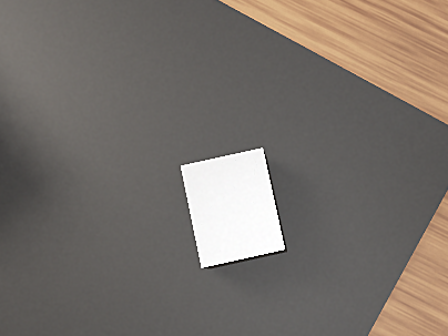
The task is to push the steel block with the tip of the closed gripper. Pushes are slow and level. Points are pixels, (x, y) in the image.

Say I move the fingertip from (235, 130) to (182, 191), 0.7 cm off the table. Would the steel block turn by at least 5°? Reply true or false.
true
